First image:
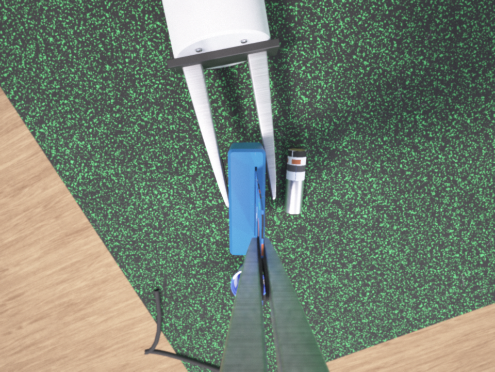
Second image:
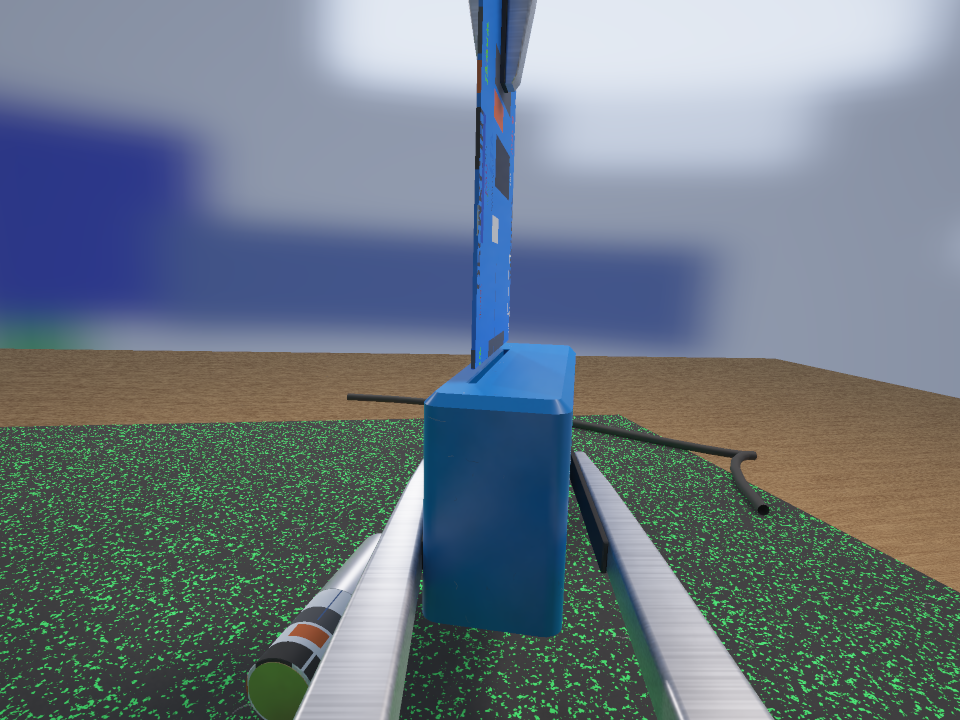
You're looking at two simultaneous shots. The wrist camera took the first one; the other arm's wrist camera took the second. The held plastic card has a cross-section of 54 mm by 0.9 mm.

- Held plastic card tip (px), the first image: [255, 205]
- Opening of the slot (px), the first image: [255, 202]
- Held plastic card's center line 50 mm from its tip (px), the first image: [258, 233]
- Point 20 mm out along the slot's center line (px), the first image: [256, 211]
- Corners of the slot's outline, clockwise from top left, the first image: [254, 167], [257, 167], [256, 234], [254, 234]
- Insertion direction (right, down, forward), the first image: [-0.01, -0.26, 0.97]
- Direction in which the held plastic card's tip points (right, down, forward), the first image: [0.00, -0.26, 0.97]
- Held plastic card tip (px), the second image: [493, 352]
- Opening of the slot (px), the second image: [492, 362]
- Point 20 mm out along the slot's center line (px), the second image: [494, 282]
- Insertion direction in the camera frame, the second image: [-0.02, 0.99, 0.15]
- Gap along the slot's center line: 2 mm
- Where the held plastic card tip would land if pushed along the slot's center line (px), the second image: [492, 361]
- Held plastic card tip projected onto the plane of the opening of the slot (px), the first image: [255, 204]
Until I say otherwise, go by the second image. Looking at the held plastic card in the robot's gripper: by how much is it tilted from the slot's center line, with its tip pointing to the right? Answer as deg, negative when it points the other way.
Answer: 0
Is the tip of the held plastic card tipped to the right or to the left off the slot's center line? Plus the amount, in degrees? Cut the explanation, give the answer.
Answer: 0 degrees
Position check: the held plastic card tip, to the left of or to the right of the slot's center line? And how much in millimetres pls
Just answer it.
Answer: 0 mm
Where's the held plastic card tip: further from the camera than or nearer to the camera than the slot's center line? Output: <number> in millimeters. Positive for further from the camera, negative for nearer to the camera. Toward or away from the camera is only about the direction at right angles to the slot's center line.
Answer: 2
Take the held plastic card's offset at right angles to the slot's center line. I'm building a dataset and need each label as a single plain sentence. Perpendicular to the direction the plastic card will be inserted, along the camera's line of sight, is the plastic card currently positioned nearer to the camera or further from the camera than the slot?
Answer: It is positioned further from the camera.
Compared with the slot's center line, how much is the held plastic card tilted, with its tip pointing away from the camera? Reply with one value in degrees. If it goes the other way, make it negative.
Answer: 0
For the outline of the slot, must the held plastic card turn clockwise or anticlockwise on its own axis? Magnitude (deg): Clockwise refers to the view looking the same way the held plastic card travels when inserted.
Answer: 0 degrees
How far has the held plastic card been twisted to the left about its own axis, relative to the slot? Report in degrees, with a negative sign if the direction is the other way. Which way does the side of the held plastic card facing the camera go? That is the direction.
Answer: 0
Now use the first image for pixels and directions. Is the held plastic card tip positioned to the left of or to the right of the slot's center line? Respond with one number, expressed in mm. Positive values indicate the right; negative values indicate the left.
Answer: 0
